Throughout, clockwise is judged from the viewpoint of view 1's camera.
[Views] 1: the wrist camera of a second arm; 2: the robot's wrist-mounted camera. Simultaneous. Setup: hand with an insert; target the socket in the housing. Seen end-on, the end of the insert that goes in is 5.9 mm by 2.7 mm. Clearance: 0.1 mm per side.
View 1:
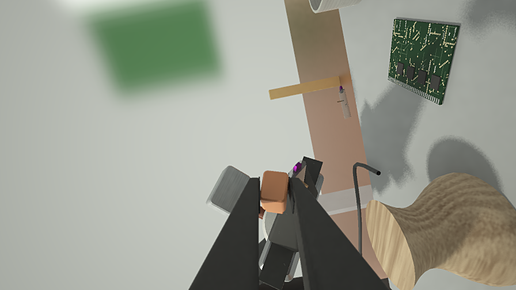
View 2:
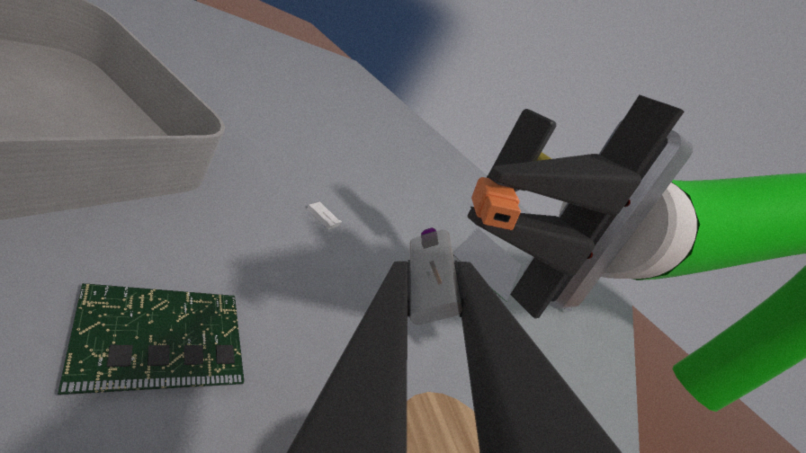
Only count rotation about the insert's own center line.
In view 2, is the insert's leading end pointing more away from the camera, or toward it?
away

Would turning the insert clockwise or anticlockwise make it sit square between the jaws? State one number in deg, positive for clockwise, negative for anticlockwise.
-20

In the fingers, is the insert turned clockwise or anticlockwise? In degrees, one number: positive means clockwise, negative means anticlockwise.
20

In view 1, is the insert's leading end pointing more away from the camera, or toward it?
toward
